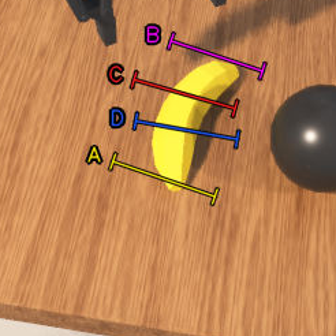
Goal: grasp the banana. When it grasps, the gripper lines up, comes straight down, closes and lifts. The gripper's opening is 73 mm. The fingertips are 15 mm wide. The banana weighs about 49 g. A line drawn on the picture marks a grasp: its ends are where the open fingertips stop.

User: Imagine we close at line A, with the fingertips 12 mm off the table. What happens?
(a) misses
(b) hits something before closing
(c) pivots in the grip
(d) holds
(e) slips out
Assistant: e
